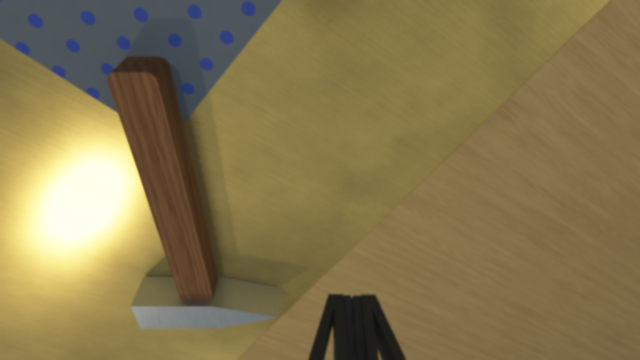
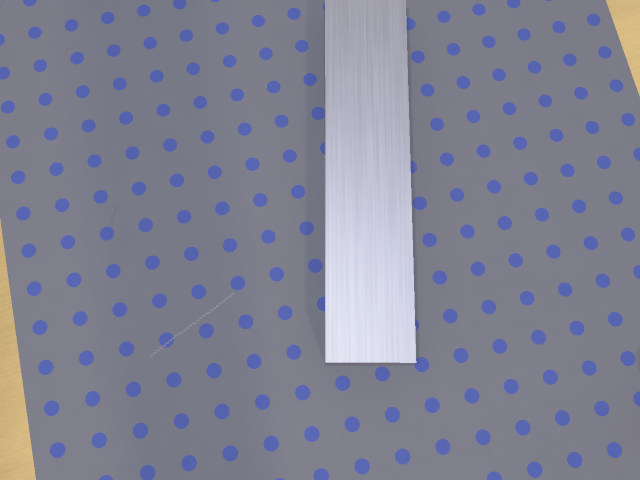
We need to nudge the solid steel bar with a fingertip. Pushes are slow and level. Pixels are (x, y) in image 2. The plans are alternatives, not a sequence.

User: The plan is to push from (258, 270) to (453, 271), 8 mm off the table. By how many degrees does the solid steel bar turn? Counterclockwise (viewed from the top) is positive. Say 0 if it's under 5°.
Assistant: 38

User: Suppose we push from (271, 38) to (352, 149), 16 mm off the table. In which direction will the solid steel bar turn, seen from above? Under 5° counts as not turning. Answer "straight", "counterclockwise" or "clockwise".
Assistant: clockwise

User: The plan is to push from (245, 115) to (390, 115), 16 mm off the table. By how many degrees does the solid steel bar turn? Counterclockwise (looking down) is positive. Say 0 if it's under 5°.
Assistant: -23

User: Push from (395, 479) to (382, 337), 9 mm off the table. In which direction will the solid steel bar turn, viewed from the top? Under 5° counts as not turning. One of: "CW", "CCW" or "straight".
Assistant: straight

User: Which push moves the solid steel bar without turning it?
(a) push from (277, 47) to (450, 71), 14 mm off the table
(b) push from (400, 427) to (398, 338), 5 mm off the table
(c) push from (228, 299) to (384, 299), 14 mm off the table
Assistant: (b)

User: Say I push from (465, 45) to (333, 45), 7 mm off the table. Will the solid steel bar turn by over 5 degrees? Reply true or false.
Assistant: true

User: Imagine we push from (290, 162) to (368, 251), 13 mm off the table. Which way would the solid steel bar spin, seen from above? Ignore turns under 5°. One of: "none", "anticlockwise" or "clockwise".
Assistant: anticlockwise
